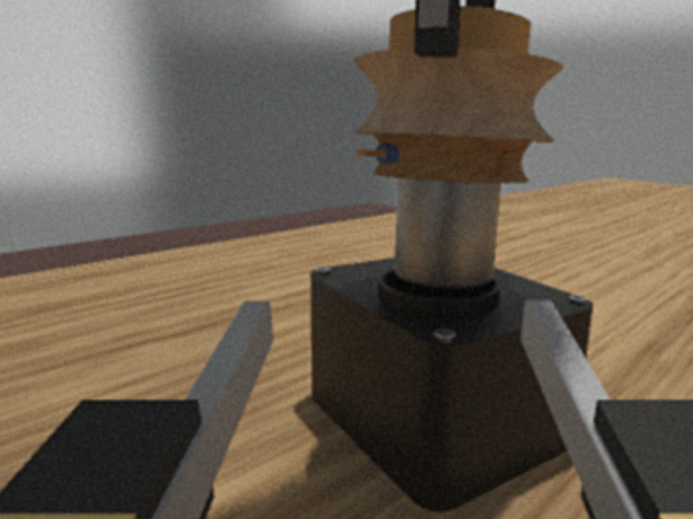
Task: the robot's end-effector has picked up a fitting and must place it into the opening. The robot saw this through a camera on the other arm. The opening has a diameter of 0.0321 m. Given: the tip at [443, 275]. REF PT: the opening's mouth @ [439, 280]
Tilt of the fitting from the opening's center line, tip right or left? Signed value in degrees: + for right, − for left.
-1
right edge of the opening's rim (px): [492, 283]

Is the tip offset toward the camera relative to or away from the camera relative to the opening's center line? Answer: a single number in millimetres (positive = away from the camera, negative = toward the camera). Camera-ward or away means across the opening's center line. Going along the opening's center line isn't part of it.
2
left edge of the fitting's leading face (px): [396, 272]
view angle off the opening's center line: 73°

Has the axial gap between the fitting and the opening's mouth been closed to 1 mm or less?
yes
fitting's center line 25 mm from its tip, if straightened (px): [447, 193]
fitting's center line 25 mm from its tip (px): [448, 193]

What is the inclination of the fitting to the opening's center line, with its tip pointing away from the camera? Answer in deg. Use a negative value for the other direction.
-3
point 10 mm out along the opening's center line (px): [440, 247]
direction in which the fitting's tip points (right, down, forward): [-0.05, 0.98, 0.20]
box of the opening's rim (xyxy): [386, 265, 492, 297]
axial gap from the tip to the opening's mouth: 1 mm
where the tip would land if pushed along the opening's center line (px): [442, 278]
